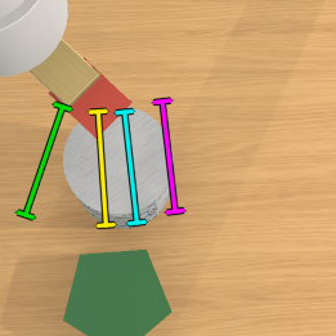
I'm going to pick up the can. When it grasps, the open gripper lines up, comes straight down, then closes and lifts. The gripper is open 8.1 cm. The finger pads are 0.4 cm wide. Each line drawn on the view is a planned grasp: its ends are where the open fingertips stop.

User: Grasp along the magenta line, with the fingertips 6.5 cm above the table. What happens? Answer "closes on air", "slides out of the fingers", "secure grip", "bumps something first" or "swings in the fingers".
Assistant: slides out of the fingers
